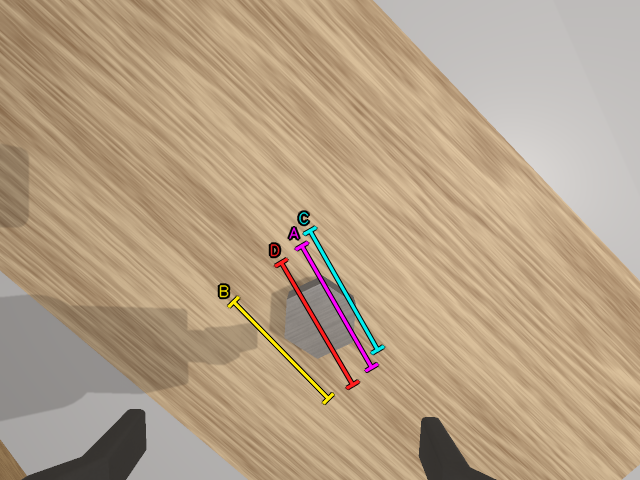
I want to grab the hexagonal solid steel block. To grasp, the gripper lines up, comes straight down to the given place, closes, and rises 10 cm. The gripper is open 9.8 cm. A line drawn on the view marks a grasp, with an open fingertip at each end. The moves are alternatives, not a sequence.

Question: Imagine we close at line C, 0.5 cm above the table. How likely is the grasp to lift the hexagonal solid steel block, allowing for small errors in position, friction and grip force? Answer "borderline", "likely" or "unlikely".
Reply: unlikely

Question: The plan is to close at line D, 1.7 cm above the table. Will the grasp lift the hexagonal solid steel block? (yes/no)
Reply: yes

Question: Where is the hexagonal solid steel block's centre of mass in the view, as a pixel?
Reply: (320, 316)

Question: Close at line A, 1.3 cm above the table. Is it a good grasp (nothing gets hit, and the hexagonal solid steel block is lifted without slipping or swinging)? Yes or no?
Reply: Yes
